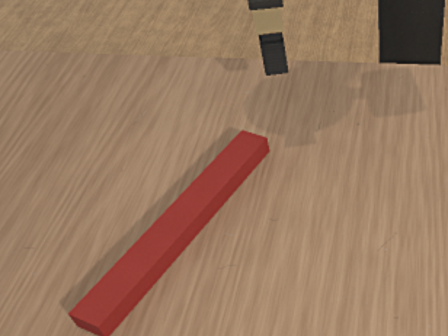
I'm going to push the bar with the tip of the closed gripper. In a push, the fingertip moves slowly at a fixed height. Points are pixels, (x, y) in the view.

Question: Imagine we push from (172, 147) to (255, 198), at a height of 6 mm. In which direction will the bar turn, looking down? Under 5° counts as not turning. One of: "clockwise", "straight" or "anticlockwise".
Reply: clockwise
